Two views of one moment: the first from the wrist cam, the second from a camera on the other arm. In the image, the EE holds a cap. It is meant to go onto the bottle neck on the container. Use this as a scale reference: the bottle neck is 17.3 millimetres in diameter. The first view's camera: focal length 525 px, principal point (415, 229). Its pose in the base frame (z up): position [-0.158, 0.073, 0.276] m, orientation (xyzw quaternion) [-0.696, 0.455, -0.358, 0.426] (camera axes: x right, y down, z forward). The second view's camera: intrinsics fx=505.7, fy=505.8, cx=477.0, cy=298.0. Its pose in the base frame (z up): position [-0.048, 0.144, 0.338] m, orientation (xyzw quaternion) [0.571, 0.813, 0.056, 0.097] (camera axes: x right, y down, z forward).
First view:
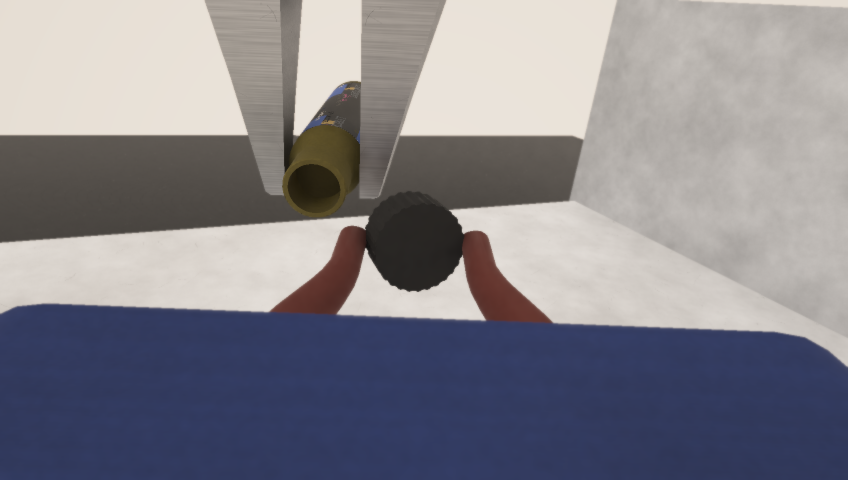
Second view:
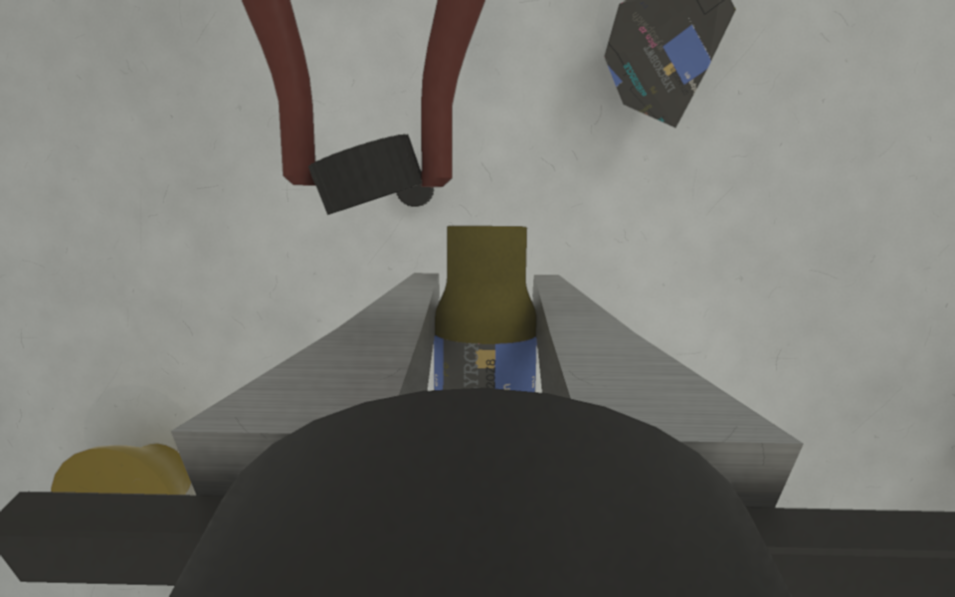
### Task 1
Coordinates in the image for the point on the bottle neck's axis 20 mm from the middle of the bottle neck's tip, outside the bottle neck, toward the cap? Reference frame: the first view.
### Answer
(297, 221)
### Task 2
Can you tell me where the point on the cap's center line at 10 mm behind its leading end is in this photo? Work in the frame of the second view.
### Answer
(361, 156)
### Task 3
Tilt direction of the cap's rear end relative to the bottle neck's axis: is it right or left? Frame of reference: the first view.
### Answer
right
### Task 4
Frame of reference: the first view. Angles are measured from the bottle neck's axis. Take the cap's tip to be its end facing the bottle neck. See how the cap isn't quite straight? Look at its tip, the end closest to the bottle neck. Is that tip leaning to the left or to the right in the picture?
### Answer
Left
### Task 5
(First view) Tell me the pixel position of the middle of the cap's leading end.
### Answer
(407, 233)
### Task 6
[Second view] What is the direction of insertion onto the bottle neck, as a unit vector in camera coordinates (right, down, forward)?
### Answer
[-0.01, 0.99, 0.14]
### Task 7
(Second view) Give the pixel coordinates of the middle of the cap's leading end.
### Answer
(376, 198)
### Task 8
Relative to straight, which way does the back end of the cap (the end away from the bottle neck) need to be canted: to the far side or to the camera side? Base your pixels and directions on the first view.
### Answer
Far side
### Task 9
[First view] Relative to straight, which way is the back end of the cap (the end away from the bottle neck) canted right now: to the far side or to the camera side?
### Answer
Camera side
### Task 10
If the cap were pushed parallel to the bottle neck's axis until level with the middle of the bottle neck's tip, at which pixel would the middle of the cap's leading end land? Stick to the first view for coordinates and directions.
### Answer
(408, 224)
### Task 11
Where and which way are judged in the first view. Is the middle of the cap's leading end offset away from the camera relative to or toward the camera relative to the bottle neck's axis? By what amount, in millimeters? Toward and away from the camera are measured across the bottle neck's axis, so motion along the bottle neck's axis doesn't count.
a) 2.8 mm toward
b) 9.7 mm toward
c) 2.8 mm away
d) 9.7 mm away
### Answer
c
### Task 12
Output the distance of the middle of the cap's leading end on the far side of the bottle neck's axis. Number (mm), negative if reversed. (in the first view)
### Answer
2.8
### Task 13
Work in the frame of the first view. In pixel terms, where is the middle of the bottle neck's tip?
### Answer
(314, 189)
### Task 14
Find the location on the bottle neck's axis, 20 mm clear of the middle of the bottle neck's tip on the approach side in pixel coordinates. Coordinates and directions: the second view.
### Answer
(488, 128)
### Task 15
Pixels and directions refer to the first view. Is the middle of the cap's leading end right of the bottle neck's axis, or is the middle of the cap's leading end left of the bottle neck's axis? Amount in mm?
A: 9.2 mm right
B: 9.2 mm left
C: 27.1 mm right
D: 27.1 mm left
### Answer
C
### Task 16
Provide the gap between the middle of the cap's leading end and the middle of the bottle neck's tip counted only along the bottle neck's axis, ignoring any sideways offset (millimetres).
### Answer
5.9
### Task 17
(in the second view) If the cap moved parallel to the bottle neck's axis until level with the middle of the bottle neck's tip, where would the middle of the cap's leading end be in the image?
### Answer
(377, 224)
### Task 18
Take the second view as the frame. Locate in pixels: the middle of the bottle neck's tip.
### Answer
(487, 225)
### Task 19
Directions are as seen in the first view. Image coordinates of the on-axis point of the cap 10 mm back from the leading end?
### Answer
(419, 247)
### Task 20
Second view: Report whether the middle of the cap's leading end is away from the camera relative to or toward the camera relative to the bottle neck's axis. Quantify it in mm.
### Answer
12.1 mm away
